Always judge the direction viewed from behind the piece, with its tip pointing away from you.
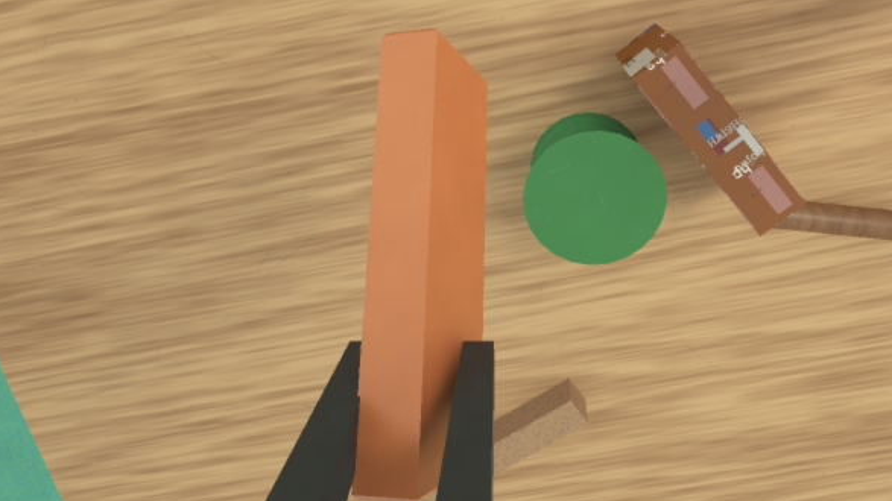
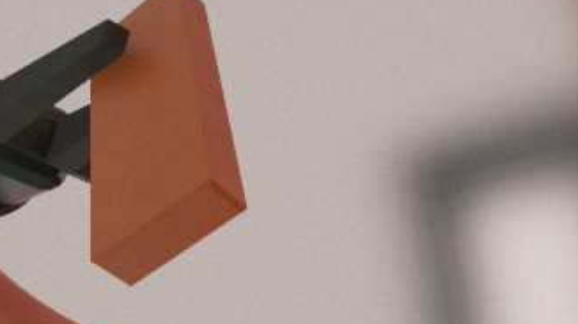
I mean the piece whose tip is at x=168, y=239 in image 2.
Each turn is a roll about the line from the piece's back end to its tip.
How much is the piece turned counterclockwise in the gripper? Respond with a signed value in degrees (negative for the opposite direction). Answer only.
14
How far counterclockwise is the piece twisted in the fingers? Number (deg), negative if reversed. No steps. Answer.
14
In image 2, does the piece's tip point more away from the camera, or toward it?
toward
